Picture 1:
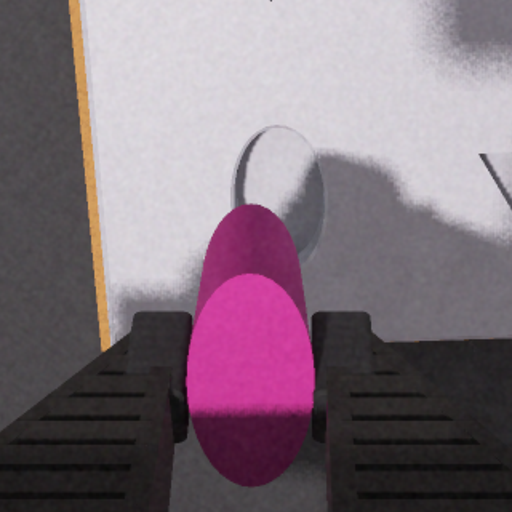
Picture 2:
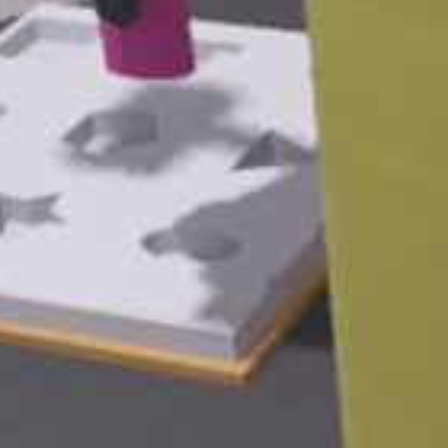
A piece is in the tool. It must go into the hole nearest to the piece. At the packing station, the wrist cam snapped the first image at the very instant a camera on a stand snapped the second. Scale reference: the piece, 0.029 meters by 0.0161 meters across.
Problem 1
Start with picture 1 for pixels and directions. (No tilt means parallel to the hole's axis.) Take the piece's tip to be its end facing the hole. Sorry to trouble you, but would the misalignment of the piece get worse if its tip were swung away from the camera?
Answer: Yes
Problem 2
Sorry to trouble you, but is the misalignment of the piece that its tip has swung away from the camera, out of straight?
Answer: Yes
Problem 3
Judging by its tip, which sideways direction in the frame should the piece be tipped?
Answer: Right
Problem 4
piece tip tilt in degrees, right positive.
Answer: -2
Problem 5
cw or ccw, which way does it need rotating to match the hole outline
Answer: ccw
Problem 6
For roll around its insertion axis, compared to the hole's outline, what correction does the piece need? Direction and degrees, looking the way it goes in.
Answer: Counterclockwise 2°
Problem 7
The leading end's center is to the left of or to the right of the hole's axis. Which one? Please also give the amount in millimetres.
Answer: left, 4 mm
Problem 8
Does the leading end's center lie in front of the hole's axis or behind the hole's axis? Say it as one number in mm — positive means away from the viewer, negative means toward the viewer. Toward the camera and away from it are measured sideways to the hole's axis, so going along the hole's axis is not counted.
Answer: -2
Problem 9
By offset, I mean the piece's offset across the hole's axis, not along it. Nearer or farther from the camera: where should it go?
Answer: farther
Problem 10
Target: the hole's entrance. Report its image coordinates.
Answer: (279, 202)
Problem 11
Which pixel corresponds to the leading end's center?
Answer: (251, 291)
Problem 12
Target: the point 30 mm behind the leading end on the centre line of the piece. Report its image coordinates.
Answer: (250, 364)
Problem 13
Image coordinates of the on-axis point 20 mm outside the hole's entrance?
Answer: (277, 229)
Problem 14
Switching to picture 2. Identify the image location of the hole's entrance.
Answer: (190, 242)
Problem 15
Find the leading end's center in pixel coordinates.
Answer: (151, 68)
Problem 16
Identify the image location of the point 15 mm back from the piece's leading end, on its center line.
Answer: (143, 20)
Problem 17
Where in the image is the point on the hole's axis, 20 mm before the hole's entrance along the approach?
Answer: (181, 186)
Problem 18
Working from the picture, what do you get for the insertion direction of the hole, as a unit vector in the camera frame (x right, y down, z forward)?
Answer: [0.05, 0.87, 0.50]
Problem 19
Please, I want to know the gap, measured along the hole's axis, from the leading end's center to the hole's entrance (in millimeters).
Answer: 61 mm
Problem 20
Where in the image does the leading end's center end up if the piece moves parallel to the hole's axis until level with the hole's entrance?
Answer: (178, 247)
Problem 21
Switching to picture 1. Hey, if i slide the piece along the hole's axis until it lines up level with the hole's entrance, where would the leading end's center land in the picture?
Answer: (263, 192)
